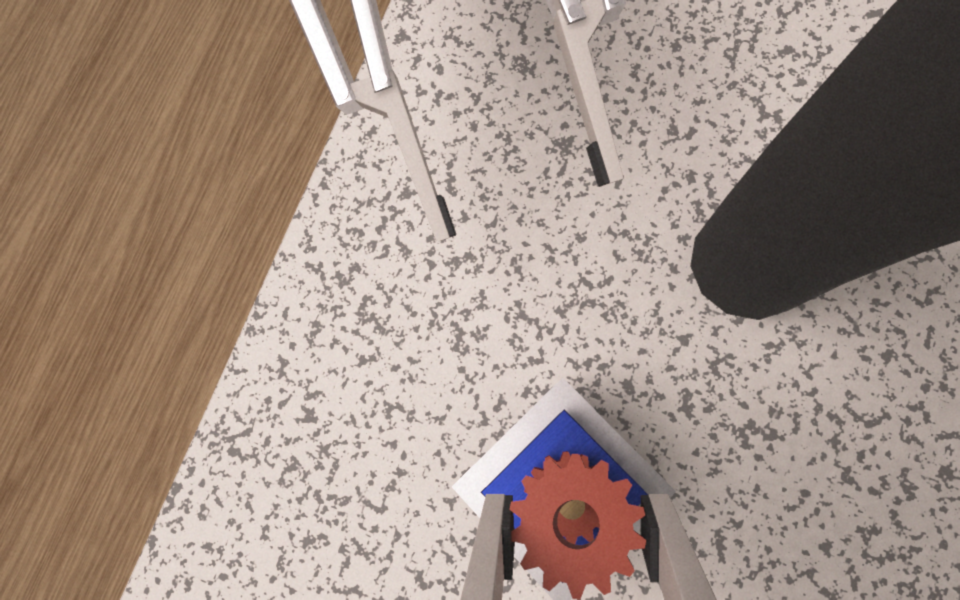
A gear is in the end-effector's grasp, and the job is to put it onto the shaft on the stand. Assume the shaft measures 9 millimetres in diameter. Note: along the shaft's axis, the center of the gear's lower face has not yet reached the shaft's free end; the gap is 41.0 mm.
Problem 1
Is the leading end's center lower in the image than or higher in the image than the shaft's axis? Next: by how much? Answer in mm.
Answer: Lower, 0.3 mm
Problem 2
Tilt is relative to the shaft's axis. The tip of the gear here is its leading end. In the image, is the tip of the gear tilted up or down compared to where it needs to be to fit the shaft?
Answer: down
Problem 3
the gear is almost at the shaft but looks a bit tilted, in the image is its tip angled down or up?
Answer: its tip is angled down.
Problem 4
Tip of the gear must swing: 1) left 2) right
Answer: 1
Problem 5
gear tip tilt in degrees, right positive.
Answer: 5
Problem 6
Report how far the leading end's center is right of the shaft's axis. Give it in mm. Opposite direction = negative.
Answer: 0.3
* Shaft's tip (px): (571, 505)
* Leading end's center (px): (578, 522)
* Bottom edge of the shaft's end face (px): (572, 519)
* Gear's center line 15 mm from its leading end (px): (576, 524)
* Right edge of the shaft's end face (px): (585, 505)
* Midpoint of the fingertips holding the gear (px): (576, 519)
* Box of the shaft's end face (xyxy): [558, 491, 585, 519]
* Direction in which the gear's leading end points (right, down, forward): [0.19, 0.30, 0.94]
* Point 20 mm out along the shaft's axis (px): (574, 512)
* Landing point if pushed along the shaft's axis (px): (572, 506)
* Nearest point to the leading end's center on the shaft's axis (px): (577, 520)
